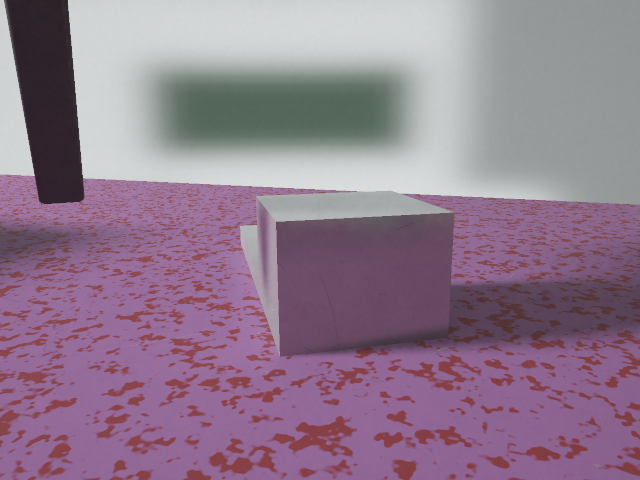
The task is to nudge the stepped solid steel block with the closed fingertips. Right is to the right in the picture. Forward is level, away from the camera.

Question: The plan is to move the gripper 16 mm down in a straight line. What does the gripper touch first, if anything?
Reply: Nothing
